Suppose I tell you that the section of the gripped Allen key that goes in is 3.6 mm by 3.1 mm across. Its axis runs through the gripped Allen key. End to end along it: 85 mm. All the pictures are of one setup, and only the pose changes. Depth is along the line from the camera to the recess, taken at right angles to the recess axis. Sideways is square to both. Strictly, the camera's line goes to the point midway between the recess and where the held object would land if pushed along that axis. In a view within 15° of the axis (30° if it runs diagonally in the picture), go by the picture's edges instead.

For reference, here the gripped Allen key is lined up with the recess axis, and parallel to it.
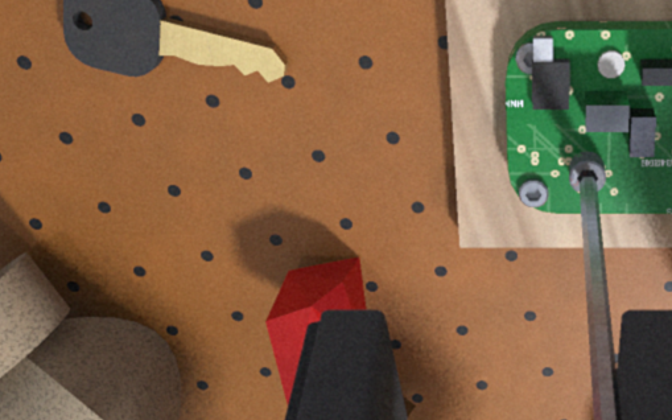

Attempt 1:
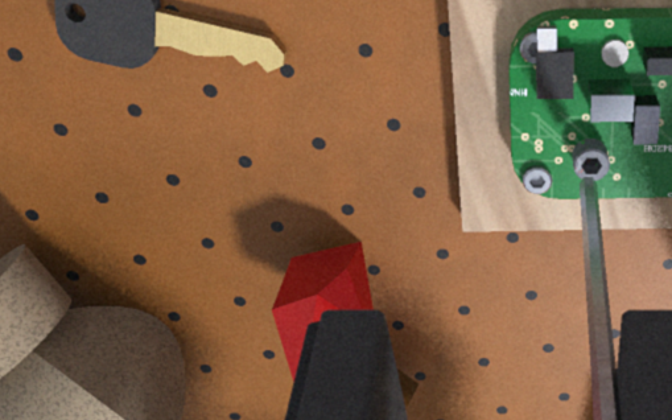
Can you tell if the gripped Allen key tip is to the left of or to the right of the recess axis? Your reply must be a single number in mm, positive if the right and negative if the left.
-1.3

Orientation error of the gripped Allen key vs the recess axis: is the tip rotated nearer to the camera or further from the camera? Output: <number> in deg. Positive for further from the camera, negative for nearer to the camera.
4

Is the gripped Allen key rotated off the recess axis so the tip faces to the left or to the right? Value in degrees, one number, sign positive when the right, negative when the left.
1

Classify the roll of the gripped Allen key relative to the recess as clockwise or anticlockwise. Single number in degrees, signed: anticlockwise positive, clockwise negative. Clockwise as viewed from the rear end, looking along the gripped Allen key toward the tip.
0
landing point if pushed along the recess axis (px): (586, 171)
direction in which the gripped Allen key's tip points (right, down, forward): [0.00, -0.49, 0.87]

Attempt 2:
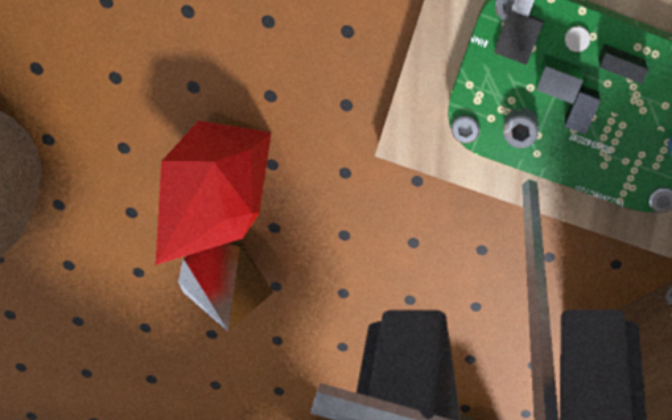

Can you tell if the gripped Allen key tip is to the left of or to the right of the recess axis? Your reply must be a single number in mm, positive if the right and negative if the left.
2.3

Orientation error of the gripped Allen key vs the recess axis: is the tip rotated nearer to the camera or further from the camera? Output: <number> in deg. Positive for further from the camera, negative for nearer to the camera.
2

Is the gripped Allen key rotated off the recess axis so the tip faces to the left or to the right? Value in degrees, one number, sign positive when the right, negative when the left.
-2

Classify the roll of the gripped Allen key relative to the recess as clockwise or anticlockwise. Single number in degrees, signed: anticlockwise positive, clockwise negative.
-1
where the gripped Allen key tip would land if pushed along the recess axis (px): (530, 150)
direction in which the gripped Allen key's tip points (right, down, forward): [-0.05, -0.48, 0.88]

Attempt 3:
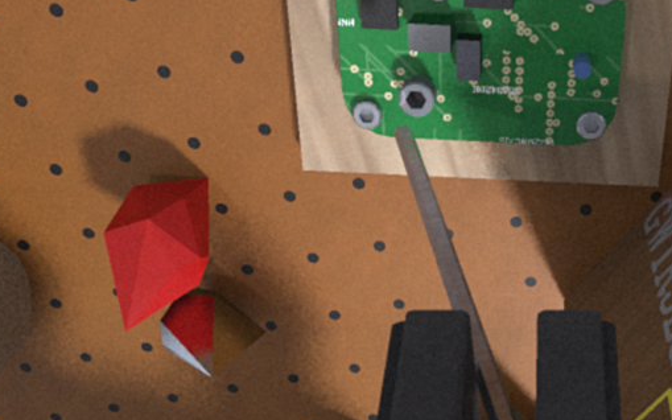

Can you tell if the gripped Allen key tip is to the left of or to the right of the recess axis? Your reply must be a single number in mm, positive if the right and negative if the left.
0.0

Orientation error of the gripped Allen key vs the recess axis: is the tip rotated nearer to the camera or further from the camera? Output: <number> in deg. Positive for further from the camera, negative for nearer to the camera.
-3

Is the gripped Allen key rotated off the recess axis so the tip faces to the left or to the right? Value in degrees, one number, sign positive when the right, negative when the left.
-21

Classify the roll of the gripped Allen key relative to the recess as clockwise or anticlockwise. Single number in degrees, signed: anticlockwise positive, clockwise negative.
2
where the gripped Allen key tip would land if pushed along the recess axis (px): (416, 100)
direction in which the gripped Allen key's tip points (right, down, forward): [-0.30, -0.63, 0.72]

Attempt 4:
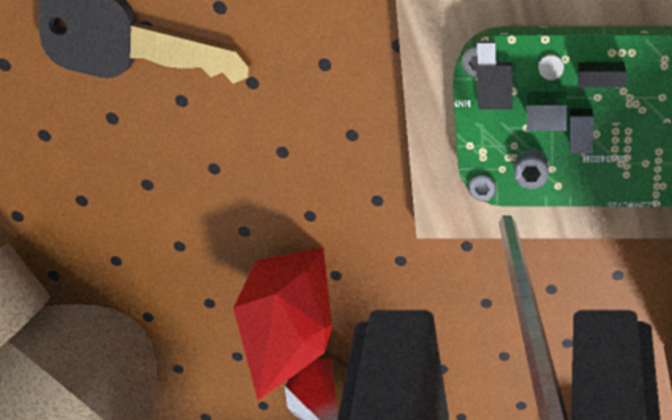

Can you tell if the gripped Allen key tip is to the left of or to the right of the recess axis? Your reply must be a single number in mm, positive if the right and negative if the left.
-4.4

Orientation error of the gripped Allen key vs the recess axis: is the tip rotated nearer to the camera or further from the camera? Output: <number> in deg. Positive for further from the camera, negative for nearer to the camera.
9

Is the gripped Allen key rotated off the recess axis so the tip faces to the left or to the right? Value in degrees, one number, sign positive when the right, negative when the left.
-7

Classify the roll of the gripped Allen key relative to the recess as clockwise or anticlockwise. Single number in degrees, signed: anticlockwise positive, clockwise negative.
0
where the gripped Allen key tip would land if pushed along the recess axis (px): (510, 189)
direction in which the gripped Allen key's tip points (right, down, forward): [-0.13, -0.37, 0.92]

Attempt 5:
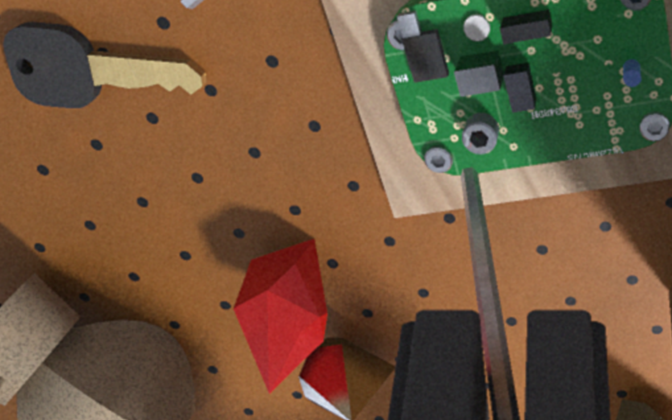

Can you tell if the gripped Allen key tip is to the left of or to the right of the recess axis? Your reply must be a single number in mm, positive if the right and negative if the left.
0.1

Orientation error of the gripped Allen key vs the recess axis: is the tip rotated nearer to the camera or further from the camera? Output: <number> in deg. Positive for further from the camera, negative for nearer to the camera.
5

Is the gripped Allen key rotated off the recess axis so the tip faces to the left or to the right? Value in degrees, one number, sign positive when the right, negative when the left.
-11

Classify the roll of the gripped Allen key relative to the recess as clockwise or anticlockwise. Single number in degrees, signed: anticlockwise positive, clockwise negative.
-1
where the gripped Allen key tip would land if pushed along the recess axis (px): (479, 140)
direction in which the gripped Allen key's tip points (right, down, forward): [-0.15, -0.52, 0.84]

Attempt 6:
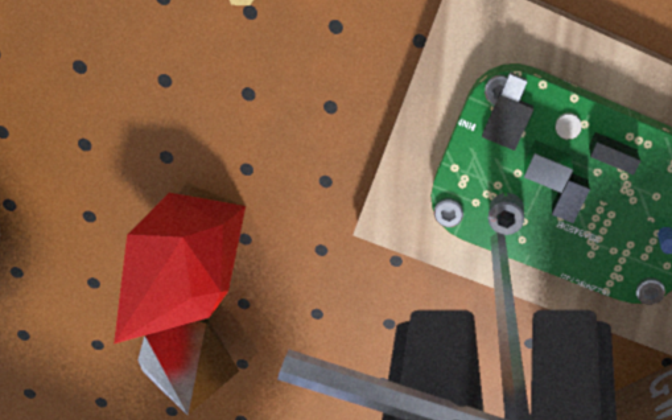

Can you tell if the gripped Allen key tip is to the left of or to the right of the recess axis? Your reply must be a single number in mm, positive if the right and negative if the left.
-1.3

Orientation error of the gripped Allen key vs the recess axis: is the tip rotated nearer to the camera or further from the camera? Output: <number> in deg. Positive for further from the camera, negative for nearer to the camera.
9

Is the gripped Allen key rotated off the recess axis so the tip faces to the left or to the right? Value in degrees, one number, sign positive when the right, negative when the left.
-3

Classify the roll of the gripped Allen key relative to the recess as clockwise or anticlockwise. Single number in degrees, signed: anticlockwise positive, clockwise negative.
1
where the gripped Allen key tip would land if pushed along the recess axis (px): (498, 231)
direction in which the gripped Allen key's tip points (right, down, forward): [-0.09, -0.31, 0.95]
